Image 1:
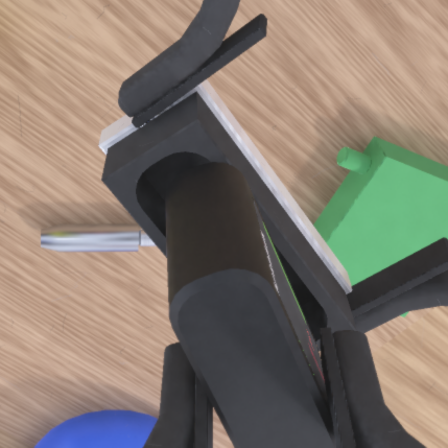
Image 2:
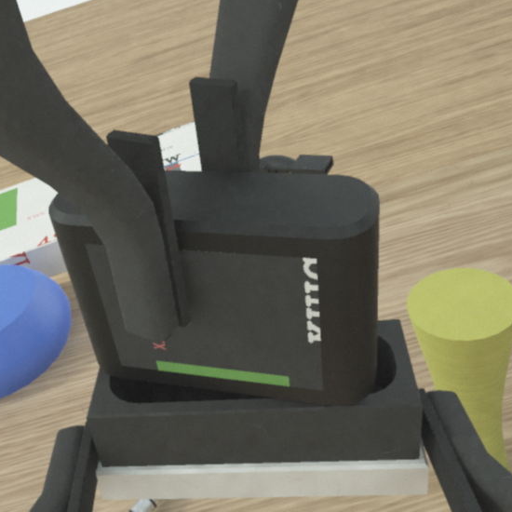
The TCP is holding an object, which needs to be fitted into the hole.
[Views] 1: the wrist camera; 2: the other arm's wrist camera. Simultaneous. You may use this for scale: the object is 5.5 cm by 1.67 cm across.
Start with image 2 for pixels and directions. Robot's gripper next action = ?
Tilt the object's rear end 3° further from the camera, pivoting on its leading end. Turn it 12° anticlockwise, as seen from its rear end. Move the object 3 mm to the right and 1 mm nearer to the camera. Then push it straight in.
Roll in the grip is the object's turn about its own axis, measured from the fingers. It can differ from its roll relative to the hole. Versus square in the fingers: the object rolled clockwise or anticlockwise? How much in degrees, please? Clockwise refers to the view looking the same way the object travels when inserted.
anticlockwise, 16°
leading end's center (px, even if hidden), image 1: [243, 274]
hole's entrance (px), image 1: [235, 260]
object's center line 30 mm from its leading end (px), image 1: [262, 372]
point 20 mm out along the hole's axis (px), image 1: [241, 322]
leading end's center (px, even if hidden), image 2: [231, 362]
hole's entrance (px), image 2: [248, 365]
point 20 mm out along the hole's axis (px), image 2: [238, 285]
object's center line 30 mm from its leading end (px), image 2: [211, 241]
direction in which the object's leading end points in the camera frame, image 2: [0.15, 0.80, 0.59]
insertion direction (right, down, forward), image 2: [0.14, 0.82, 0.55]
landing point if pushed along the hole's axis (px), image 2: [231, 365]
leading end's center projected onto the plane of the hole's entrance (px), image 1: [243, 271]
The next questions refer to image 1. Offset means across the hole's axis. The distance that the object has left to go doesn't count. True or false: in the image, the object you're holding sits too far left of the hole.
False
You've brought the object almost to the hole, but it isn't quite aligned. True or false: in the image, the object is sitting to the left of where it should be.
False
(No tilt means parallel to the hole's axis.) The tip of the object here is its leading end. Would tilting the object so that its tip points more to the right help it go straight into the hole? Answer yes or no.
yes
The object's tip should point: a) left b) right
b
